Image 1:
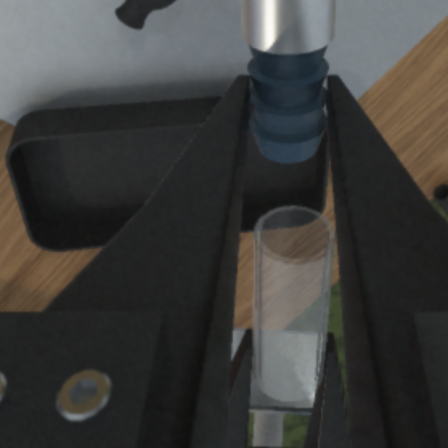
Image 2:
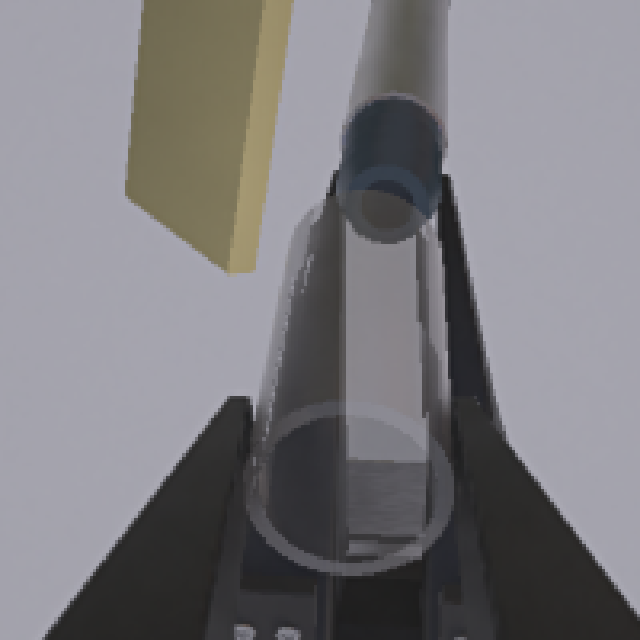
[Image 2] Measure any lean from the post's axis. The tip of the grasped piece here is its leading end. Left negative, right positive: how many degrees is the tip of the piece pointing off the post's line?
-2°
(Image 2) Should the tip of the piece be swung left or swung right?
It should be swung right.
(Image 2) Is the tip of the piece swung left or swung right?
It's swung left.
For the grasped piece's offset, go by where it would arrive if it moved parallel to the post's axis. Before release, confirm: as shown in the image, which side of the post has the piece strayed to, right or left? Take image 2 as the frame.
Left
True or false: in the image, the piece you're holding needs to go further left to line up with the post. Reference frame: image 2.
False
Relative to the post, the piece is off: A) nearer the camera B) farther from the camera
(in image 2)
A
